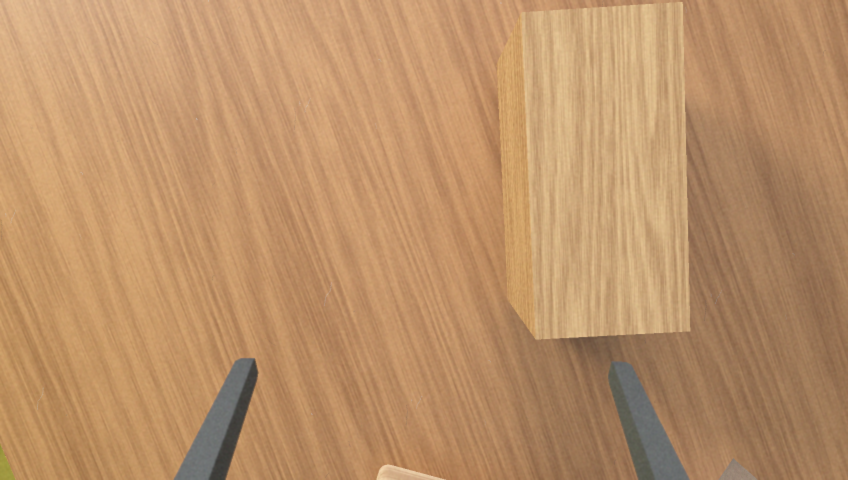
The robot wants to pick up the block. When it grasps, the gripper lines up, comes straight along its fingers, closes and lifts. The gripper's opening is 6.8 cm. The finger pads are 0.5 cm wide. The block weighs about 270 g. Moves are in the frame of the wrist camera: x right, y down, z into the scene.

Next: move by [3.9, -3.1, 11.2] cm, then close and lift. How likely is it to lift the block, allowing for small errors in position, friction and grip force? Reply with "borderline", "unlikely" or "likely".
unlikely
